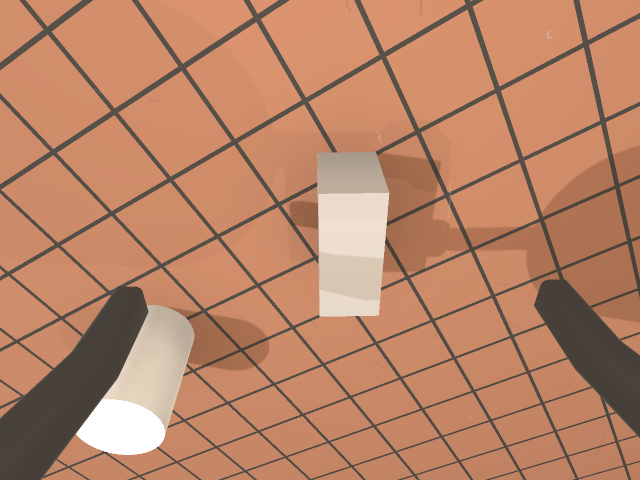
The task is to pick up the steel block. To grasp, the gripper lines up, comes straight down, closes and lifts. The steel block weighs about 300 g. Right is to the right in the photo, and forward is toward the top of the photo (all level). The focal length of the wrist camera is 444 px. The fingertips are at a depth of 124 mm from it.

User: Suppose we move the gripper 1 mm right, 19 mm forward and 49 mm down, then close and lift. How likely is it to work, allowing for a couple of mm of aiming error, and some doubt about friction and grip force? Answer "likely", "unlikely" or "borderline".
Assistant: borderline
